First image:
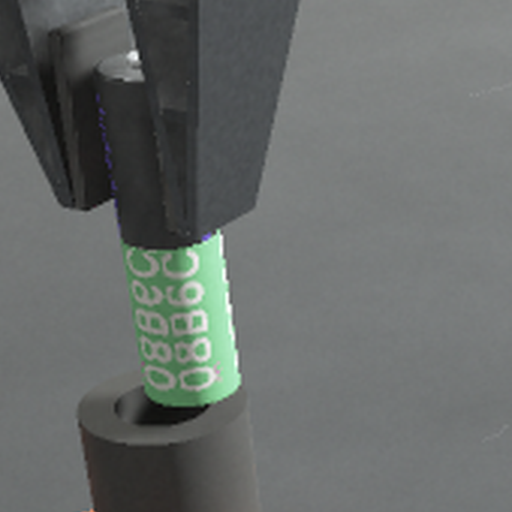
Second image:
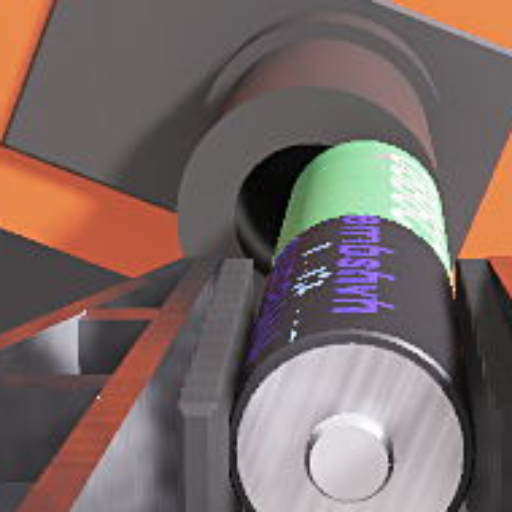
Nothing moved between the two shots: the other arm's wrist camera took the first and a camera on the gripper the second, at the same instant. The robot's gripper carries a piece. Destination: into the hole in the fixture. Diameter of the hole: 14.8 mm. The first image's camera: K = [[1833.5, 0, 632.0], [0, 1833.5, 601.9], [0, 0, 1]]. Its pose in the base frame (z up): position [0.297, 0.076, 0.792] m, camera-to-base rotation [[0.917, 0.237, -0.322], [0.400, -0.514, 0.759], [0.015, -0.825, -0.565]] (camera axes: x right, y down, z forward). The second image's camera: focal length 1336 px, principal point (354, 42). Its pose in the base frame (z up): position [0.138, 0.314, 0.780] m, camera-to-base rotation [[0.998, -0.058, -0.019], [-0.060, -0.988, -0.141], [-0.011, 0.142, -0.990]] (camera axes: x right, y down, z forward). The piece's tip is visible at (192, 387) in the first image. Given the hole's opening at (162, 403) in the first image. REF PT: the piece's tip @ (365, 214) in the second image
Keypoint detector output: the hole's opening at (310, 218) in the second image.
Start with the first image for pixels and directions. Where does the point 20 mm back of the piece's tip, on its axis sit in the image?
(174, 266)

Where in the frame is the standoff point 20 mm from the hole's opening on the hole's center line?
(145, 285)

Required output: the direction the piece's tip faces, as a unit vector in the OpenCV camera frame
[0.00, 0.83, 0.56]

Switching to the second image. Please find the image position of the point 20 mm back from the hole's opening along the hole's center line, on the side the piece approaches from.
(299, 285)

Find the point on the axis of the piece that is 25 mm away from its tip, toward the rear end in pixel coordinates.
(359, 304)

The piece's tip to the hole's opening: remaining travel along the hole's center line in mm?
4 mm

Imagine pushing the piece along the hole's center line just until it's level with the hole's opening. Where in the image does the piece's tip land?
(365, 204)

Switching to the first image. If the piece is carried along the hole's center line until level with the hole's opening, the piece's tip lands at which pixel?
(195, 407)

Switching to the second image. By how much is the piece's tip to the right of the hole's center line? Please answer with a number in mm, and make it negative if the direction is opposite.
5

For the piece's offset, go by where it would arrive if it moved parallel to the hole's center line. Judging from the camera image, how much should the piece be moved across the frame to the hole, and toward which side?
5 mm toward the left

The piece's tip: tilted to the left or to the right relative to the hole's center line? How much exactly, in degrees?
1° right

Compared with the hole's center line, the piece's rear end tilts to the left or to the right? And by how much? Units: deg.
1° left

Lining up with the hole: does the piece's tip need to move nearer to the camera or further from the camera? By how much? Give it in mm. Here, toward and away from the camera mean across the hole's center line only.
2 mm further

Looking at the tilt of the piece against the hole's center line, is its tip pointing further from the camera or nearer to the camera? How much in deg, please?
0°

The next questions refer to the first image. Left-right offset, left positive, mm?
-5 mm

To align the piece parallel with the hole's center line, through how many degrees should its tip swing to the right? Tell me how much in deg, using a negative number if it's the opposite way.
-1
